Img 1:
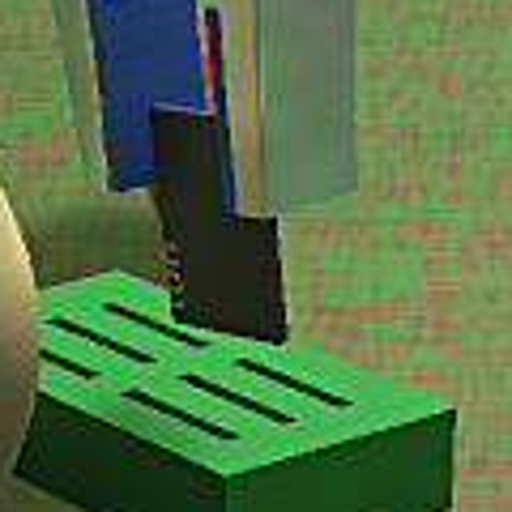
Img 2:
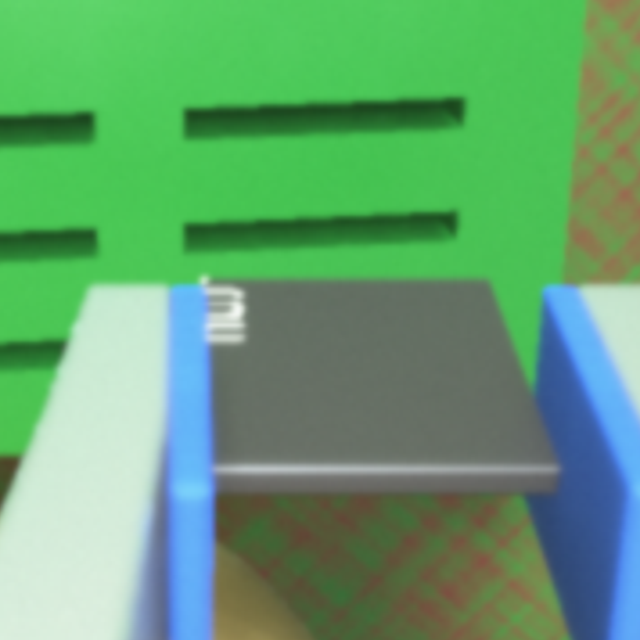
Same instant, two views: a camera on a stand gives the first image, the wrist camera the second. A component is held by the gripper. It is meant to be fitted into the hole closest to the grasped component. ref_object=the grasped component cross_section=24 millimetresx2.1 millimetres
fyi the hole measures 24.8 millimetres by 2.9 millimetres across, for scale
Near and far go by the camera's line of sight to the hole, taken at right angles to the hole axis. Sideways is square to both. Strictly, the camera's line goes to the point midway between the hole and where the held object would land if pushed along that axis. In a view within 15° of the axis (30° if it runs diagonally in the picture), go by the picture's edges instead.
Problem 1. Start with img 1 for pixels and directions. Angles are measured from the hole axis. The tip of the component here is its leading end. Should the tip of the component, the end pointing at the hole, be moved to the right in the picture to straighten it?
No
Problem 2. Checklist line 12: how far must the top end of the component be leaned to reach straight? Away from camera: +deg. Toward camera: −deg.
-4°
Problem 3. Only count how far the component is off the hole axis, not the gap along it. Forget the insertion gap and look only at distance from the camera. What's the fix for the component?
Move it away from the camera.
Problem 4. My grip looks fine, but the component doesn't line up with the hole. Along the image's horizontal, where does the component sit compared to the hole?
To the left of it.
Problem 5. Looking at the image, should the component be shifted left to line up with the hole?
No
